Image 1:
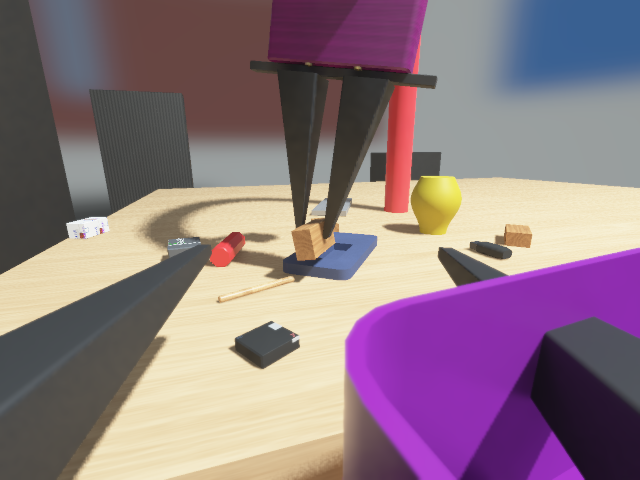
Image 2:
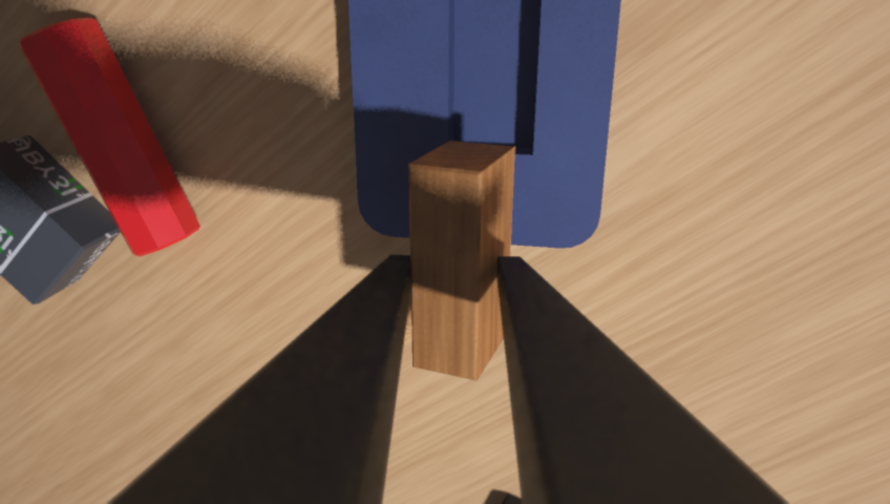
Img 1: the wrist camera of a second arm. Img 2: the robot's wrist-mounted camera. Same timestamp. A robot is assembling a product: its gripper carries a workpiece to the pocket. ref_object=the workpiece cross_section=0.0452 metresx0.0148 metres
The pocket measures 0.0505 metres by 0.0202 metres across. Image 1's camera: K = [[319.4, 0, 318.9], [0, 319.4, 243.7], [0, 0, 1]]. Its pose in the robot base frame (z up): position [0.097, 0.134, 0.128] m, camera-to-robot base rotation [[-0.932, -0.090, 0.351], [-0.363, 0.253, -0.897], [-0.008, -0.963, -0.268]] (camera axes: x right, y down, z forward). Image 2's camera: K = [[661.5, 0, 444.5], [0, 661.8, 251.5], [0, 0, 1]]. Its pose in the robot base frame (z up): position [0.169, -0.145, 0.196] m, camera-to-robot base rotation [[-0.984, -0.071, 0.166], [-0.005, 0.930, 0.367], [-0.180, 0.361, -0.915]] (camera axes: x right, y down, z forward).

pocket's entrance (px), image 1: (335, 250)
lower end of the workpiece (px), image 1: (317, 251)
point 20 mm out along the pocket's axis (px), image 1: (335, 229)
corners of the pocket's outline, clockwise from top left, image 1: (315, 257), (333, 242), (353, 244), (337, 259)
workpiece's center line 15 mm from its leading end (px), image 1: (314, 233)
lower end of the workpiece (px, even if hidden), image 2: (480, 240)
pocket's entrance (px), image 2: (493, 41)
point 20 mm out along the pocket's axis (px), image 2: (481, 48)
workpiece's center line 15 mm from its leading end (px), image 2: (457, 263)
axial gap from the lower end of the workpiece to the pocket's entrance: 11.1 mm
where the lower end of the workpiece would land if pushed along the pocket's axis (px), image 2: (486, 224)
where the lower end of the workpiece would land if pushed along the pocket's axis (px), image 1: (317, 264)
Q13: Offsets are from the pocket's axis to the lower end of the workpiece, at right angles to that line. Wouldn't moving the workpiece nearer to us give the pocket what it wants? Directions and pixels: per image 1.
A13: No
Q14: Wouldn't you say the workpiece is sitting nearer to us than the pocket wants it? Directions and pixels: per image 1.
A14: Yes
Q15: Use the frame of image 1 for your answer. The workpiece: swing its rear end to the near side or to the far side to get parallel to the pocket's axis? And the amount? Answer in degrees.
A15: 3° to the near side
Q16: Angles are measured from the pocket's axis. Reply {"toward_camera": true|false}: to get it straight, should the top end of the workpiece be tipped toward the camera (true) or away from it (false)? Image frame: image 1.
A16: {"toward_camera": true}
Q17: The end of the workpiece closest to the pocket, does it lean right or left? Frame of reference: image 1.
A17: It leans right.
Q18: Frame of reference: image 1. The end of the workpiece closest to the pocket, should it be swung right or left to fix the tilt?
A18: It should be swung left.
